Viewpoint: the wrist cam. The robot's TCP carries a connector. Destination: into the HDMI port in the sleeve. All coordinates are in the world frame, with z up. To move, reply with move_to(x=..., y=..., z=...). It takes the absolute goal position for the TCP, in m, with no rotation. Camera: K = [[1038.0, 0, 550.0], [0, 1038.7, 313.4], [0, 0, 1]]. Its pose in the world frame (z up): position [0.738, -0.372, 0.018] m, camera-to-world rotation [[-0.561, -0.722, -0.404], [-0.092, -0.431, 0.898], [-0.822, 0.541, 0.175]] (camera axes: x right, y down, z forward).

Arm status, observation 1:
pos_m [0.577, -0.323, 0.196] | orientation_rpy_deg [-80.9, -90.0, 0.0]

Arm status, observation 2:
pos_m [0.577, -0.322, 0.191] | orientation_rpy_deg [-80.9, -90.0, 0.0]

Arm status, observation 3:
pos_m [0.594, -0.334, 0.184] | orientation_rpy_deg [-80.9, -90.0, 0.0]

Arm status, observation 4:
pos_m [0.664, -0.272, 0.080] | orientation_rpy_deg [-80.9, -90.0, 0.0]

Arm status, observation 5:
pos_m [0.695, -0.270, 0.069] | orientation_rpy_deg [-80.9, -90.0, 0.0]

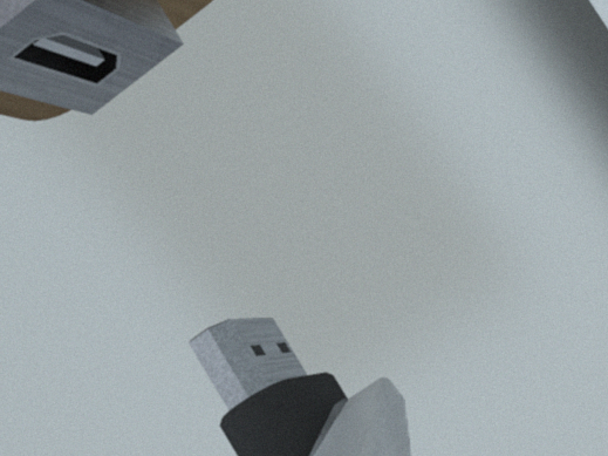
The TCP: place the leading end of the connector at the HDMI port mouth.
move_to(x=0.727, y=-0.251, z=0.069)

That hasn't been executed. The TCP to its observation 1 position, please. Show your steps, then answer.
Now at [0.695, -0.270, 0.069]
Move by [-0.118, -0.053, 0.127]
x: 0.695 - 0.118 = 0.577
y: -0.270 - 0.053 = -0.323
z: 0.069 + 0.127 = 0.196
=> move_to(x=0.577, y=-0.323, z=0.196)
